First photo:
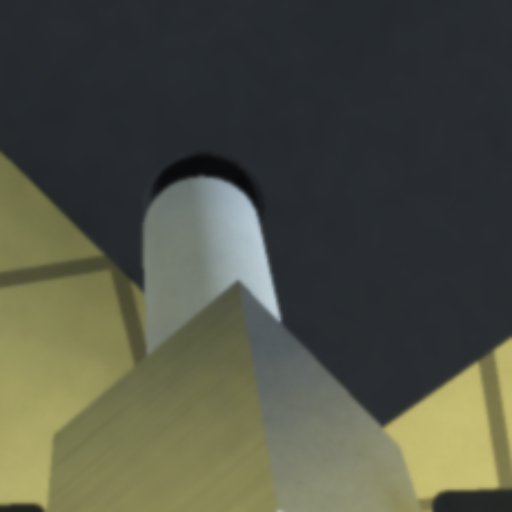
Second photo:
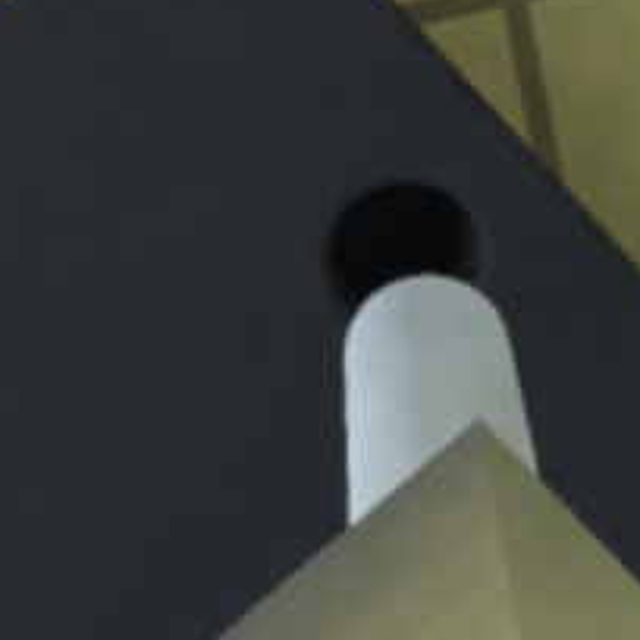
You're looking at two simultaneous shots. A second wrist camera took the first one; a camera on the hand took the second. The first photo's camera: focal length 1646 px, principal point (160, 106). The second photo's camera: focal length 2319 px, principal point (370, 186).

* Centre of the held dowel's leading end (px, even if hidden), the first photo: (200, 227)
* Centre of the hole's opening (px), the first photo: (203, 206)
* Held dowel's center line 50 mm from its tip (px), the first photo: (225, 421)
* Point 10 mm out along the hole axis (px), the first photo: (201, 242)
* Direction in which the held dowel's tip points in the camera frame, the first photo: [-0.02, -0.28, 0.96]
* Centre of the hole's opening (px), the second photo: (407, 259)
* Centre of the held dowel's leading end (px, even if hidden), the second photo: (426, 347)
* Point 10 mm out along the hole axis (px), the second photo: (420, 283)
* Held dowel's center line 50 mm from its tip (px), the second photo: (460, 619)
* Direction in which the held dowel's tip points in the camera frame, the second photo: [-0.02, -0.28, 0.96]
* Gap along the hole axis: 15 mm
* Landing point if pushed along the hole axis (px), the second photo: (407, 308)
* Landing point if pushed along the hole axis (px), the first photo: (203, 175)
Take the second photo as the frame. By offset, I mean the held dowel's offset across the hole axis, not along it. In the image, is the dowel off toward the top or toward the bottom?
Bottom
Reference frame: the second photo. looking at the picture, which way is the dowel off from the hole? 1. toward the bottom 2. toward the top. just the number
1
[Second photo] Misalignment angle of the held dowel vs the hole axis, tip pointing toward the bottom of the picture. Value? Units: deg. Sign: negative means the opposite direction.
-6
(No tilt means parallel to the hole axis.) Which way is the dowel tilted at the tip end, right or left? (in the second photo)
Right
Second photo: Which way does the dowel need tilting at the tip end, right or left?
Left
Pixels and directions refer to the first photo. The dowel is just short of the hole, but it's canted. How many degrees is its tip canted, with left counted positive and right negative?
+4°
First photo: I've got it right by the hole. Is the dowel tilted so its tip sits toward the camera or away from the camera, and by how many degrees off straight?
Tip away from the camera, 7°
